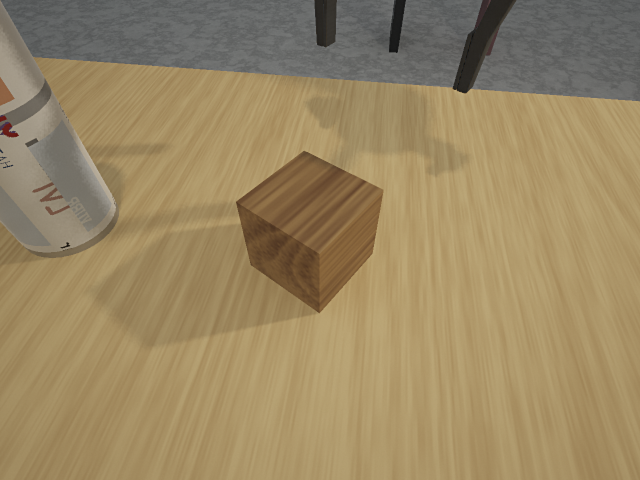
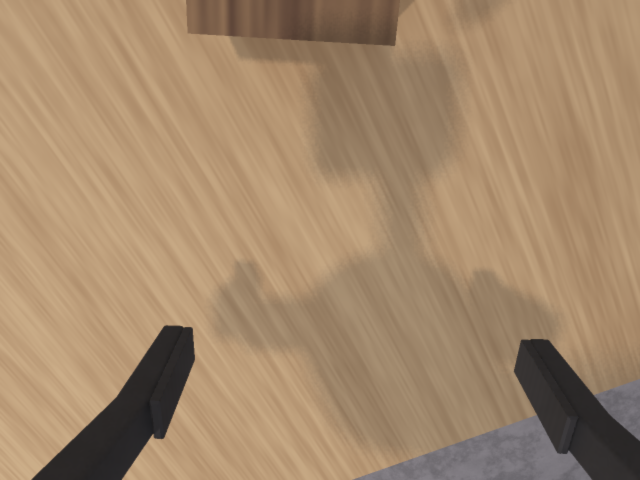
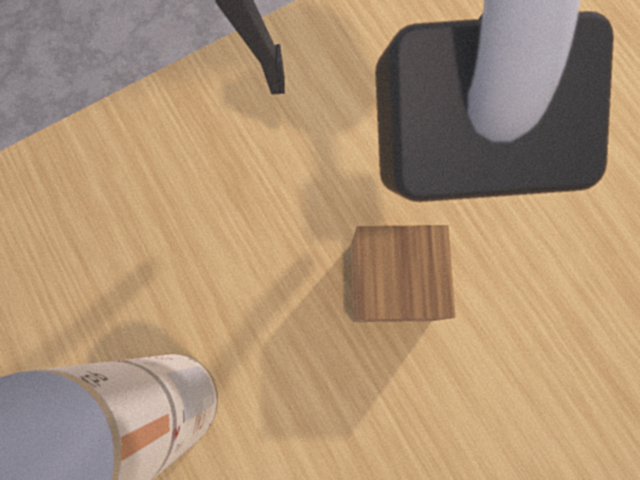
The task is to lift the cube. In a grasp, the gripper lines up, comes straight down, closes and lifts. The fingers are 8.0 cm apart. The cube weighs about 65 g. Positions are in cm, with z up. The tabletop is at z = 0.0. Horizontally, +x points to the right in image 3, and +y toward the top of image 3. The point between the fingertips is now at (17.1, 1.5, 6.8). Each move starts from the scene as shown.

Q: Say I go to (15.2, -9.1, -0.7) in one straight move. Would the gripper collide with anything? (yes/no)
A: yes

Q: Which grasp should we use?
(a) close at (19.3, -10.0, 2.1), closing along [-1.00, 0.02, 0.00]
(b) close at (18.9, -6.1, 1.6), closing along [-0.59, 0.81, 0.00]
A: (a)

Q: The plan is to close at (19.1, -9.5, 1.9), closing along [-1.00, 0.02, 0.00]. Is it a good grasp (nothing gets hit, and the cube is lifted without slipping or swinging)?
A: Yes.

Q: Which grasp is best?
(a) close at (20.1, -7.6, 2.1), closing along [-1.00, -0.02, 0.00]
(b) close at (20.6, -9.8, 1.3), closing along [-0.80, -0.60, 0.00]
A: (a)

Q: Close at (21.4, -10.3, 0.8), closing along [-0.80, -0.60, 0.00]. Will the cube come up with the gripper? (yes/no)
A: no

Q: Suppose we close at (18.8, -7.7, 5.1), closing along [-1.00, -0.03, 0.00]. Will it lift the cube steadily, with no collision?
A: No

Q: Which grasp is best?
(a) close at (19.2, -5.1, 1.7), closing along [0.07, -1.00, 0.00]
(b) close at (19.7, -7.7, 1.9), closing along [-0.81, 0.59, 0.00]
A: (b)
